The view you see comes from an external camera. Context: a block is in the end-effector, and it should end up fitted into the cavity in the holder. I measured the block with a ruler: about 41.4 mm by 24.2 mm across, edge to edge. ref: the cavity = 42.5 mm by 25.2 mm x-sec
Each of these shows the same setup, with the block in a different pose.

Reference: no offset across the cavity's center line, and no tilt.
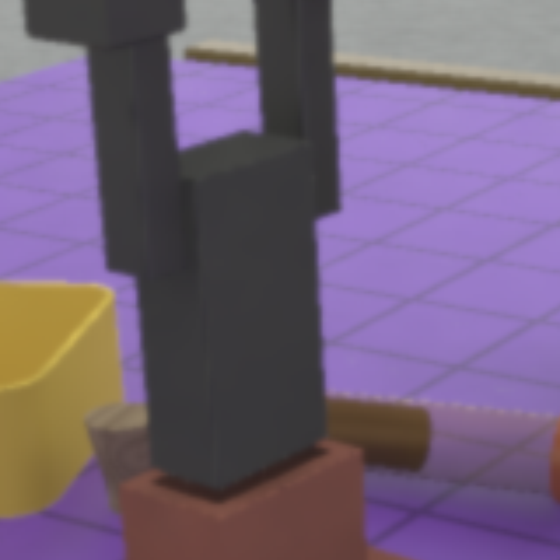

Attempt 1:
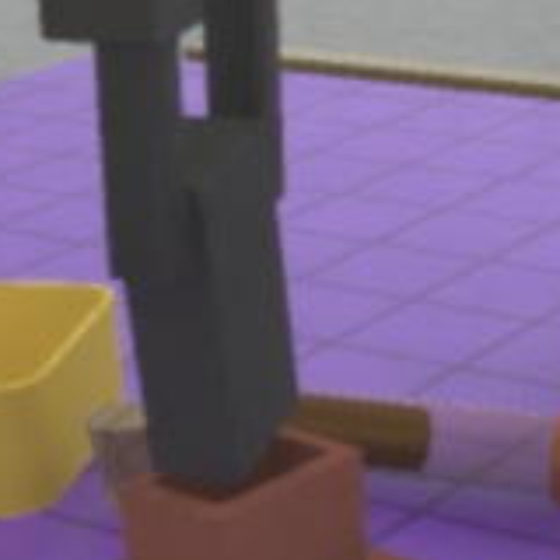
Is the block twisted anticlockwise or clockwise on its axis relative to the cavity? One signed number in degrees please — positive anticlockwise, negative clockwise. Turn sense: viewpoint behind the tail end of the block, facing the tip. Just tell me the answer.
21
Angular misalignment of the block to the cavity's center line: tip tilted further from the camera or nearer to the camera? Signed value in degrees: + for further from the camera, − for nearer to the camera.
8
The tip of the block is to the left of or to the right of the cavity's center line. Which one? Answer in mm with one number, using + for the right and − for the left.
-3
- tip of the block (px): (228, 436)
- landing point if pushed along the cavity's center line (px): (230, 469)
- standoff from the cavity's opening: 9 mm

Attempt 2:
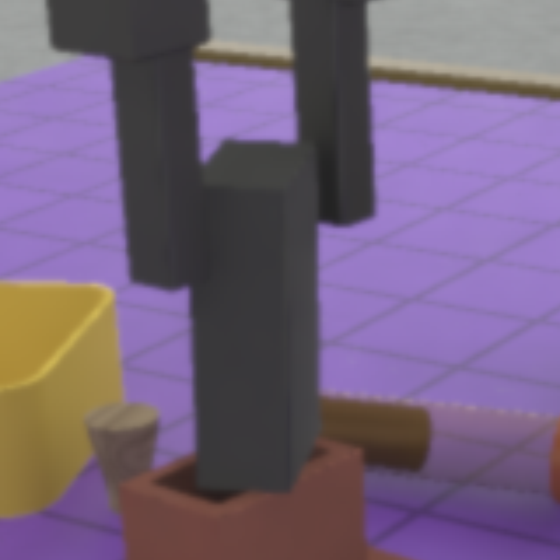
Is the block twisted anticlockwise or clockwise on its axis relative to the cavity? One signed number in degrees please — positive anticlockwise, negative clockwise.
31
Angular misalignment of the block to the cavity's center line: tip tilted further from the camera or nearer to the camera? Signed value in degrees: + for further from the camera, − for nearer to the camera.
1
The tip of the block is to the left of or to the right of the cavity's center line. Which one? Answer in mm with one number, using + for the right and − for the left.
5
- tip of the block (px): (260, 458)
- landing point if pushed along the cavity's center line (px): (260, 461)
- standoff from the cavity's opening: 1 mm

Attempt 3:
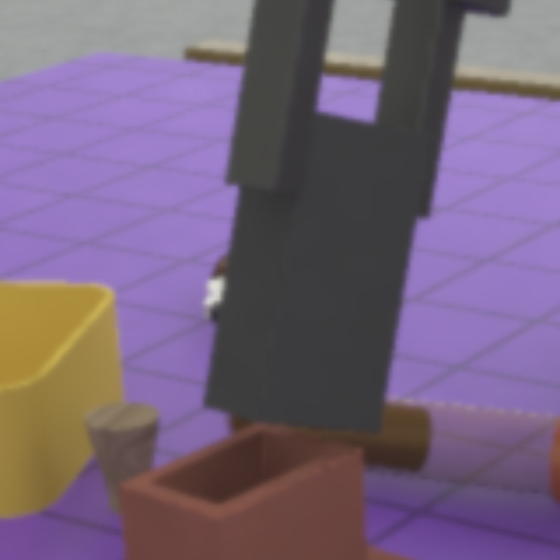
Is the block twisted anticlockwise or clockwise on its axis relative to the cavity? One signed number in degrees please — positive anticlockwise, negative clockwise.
-10
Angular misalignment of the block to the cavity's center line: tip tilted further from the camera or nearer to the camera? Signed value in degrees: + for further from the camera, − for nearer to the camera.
-15
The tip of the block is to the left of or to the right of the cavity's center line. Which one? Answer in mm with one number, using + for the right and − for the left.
14
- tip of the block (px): (291, 420)
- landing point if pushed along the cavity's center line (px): (293, 450)
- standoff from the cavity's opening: 8 mm

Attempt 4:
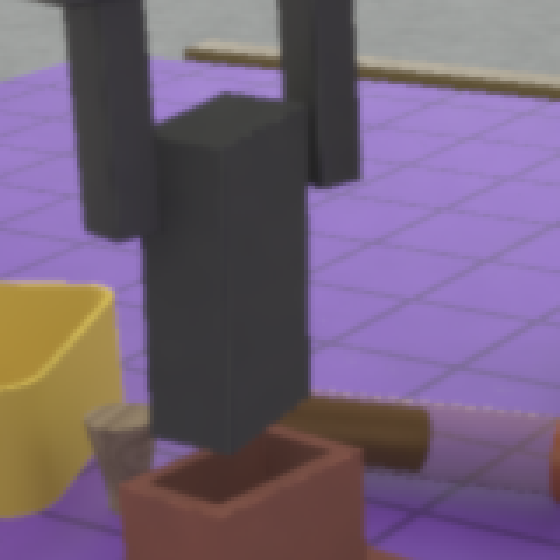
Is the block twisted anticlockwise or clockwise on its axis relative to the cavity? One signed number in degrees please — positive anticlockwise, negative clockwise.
13
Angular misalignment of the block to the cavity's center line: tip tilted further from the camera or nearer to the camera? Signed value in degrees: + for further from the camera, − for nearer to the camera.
3
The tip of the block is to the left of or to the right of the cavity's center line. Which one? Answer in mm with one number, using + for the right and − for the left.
-1
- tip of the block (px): (232, 416)
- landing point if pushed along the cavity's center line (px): (235, 462)
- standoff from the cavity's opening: 13 mm

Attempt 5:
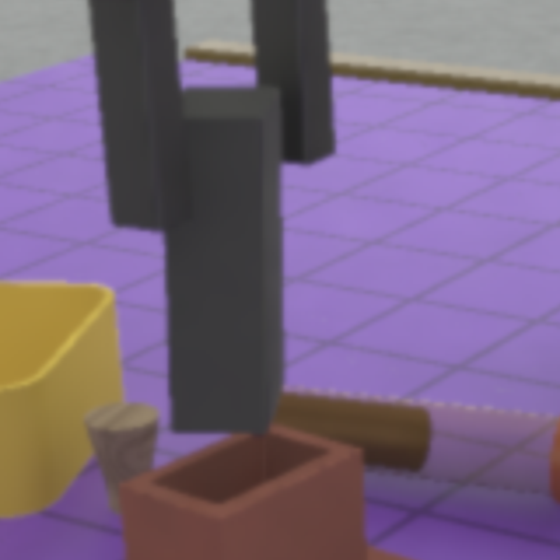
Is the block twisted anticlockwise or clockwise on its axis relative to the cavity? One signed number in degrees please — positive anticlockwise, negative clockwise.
36
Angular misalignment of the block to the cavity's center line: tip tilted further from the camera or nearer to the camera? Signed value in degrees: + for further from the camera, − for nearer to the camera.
-2
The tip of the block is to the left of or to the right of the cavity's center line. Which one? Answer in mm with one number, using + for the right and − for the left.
-2
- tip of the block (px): (229, 407)
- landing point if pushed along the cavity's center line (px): (233, 462)
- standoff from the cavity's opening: 15 mm

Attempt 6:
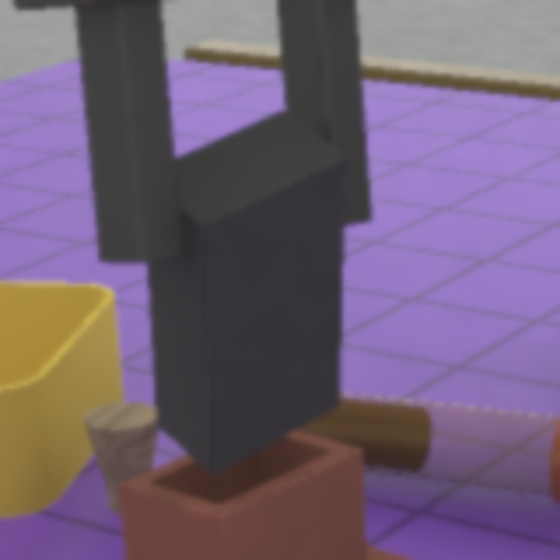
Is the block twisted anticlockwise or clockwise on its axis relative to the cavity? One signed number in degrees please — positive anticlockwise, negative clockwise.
-10
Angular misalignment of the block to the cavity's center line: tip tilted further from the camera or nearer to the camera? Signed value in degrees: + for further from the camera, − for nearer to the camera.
22
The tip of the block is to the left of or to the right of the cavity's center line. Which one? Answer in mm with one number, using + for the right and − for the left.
3
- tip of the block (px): (249, 415)
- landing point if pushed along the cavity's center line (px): (252, 466)
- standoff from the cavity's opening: 14 mm

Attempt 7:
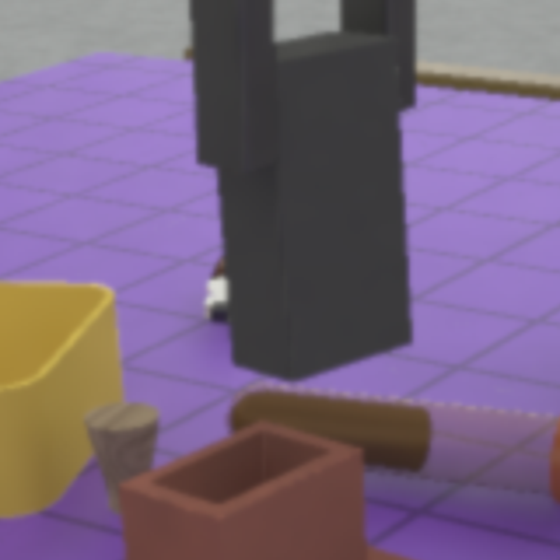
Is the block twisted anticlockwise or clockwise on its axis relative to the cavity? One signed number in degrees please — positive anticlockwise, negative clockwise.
-7
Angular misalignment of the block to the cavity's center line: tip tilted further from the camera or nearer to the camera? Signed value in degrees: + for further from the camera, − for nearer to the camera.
-3
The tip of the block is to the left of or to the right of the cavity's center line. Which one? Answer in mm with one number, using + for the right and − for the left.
22
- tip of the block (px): (323, 355)
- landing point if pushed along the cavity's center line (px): (328, 451)
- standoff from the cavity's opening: 27 mm
